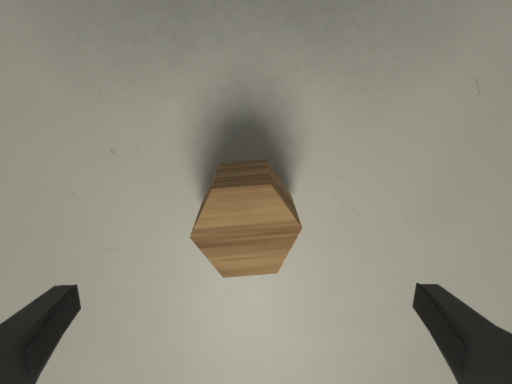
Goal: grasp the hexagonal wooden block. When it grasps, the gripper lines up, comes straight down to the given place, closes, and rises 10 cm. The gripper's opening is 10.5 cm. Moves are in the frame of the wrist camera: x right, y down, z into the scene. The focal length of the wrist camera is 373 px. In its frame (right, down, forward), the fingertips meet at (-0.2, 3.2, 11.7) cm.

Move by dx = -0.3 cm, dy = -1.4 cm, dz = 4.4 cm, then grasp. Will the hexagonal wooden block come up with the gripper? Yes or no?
No

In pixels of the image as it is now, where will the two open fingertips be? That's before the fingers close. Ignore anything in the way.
(120, 235) and (363, 235)

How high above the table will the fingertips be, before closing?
4.8 cm

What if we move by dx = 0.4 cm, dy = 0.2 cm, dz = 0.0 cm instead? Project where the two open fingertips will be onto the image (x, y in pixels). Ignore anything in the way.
(91, 301) and (425, 300)

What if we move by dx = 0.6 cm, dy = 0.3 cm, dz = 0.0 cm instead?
(98, 305) and (432, 303)

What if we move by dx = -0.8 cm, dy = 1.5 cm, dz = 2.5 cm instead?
(88, 317) and (364, 315)
